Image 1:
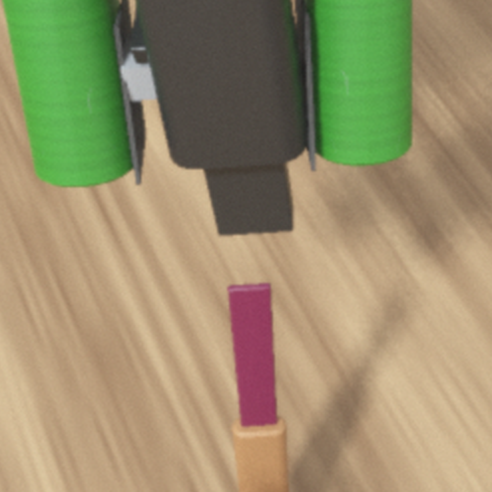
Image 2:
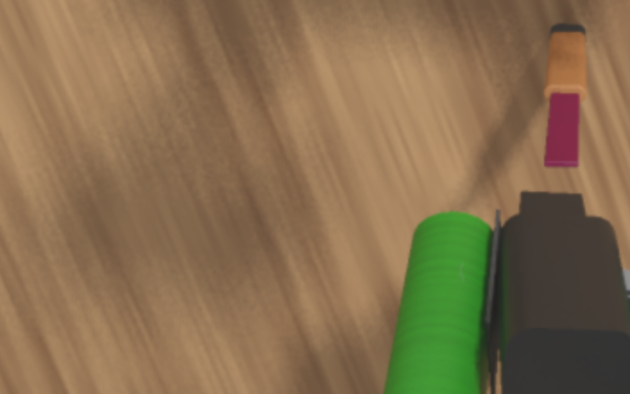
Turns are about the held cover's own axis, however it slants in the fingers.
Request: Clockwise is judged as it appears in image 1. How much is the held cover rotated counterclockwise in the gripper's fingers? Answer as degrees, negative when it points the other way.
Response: -4.6
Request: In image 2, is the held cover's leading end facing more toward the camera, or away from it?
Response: Away
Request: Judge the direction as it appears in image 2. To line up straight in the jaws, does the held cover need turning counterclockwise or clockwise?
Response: Counterclockwise
